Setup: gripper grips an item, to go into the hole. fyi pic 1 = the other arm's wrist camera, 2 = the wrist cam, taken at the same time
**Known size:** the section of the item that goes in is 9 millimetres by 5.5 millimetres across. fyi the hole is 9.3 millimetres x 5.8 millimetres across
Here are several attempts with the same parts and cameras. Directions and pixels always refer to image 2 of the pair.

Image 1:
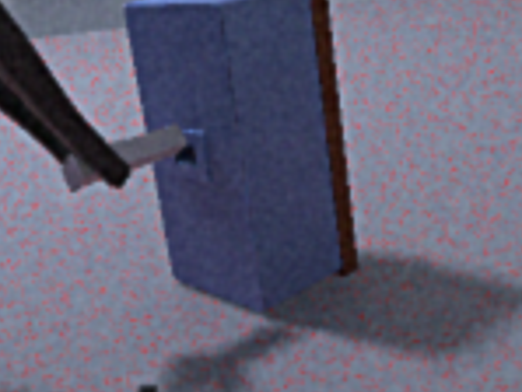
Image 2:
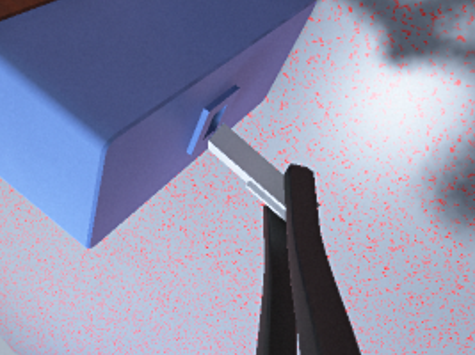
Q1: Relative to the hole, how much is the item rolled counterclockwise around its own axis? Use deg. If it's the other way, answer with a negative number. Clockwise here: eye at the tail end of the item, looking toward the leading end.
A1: 31

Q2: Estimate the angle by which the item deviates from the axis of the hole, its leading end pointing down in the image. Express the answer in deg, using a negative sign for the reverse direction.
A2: -2

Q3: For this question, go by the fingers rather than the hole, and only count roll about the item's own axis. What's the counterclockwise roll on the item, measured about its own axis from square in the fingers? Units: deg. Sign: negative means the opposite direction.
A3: 31

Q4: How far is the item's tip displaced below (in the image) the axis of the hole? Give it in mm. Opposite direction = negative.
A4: 2.5
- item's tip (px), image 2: [215, 135]
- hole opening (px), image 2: [214, 122]
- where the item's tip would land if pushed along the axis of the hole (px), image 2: [204, 127]

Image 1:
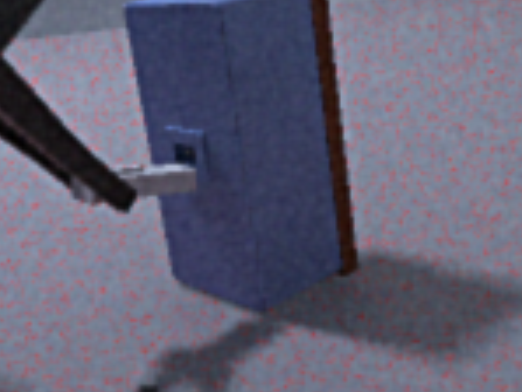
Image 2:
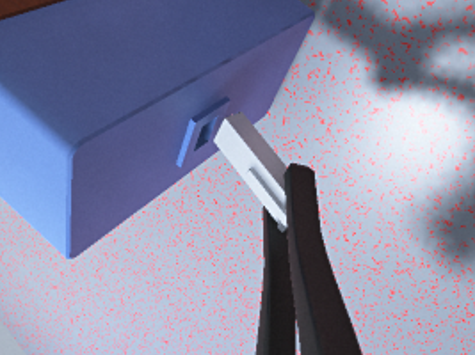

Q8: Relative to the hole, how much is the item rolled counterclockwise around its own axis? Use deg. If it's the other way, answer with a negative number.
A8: 0

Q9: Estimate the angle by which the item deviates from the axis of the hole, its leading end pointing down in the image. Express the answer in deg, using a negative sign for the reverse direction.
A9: -11

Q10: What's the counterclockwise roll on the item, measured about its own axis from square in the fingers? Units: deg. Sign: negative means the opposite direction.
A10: 0

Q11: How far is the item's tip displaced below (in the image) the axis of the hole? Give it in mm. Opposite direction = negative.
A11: -5.1
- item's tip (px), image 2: [226, 125]
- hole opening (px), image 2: [205, 134]
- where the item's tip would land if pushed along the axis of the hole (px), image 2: [220, 120]
